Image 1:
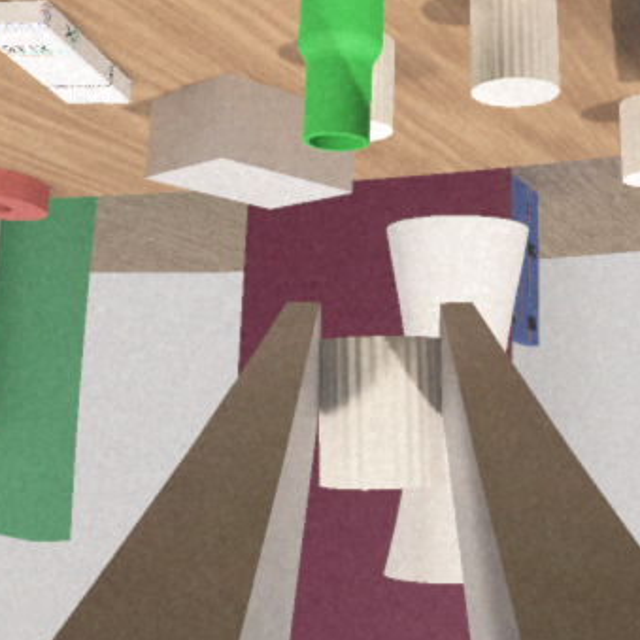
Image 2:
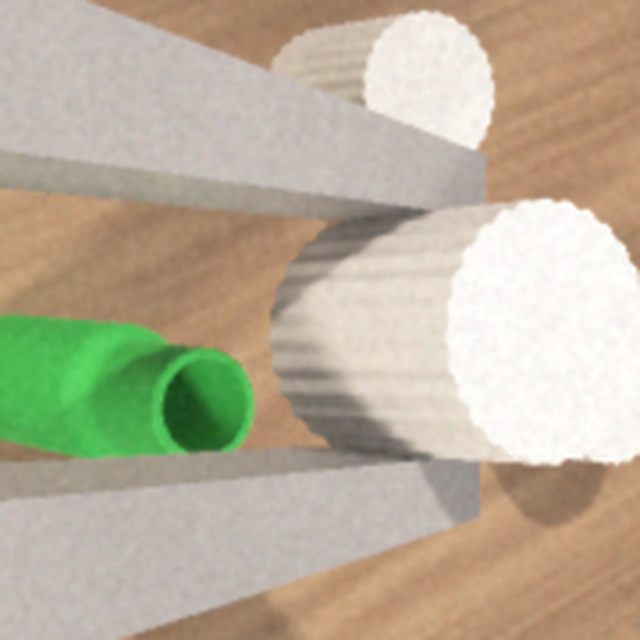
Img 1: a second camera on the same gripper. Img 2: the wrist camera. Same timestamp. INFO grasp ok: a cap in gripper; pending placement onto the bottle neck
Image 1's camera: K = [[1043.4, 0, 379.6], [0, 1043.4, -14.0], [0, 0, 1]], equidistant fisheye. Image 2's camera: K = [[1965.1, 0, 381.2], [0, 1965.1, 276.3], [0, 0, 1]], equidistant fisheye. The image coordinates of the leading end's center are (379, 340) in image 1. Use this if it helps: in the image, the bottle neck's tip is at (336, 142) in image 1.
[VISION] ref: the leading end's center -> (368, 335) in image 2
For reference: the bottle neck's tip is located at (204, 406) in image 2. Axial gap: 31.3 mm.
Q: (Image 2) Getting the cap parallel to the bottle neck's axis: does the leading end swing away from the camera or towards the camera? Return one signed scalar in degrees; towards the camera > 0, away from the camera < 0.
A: -1

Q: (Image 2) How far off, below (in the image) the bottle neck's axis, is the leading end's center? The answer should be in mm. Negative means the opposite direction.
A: -7

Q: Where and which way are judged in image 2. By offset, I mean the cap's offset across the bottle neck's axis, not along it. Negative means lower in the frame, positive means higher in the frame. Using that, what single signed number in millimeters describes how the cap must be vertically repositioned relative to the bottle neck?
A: -7 mm

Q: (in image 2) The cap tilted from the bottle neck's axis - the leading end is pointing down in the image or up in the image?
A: Down

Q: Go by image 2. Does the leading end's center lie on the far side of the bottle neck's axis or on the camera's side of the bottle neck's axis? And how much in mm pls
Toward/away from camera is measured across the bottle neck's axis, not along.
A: 4 mm to the camera's side

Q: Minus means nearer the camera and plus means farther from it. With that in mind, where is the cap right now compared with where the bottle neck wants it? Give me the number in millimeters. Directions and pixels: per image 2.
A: -4 mm
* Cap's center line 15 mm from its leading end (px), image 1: (381, 440)
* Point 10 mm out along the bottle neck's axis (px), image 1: (333, 204)
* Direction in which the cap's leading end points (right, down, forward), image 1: [-0.02, -0.92, 0.39]
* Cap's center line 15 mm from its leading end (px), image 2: (491, 332)
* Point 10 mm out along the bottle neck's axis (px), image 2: (260, 415)
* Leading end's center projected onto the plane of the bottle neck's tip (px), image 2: (175, 321)
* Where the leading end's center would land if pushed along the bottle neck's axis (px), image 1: (384, 138)

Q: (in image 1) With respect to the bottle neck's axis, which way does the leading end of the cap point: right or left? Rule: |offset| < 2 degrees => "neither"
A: Left

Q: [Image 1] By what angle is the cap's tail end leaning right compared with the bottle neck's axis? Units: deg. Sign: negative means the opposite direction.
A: 3
